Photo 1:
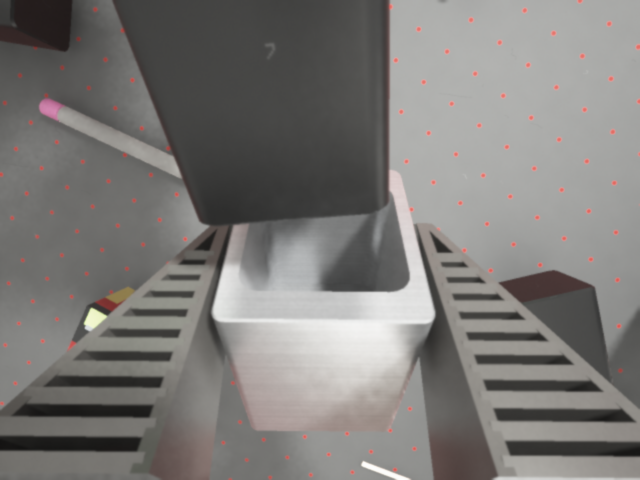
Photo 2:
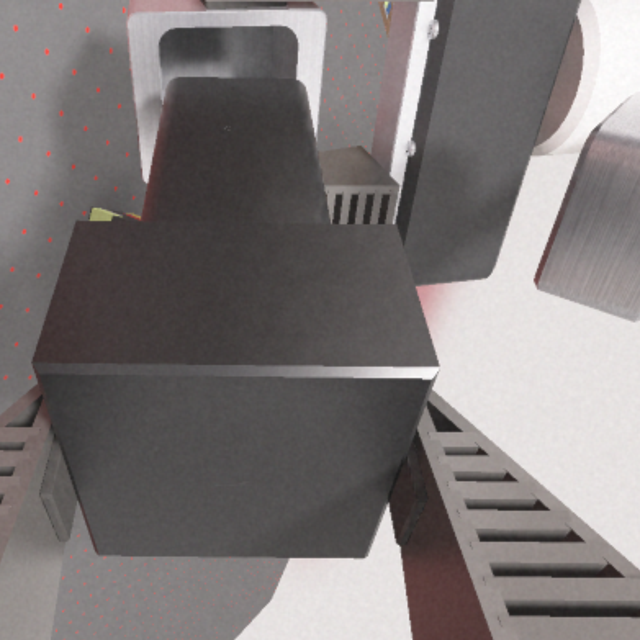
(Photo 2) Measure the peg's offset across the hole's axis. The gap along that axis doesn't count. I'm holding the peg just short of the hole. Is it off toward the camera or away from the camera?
It's off away from the camera.

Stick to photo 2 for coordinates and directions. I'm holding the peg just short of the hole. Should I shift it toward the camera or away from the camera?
I should shift it toward the camera.

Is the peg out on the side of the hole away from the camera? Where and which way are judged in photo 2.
Yes

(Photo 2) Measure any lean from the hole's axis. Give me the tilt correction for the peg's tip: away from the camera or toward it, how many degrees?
Away from the camera, 5°

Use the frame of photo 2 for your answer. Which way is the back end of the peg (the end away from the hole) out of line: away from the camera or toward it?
Away from the camera

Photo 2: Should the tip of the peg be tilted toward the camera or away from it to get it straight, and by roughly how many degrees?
Away from the camera, 5°

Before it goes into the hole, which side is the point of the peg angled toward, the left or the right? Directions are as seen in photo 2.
It's angled toward the right.

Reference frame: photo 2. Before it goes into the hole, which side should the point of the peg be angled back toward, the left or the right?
It should be angled back toward the left.

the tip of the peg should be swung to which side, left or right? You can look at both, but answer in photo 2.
left
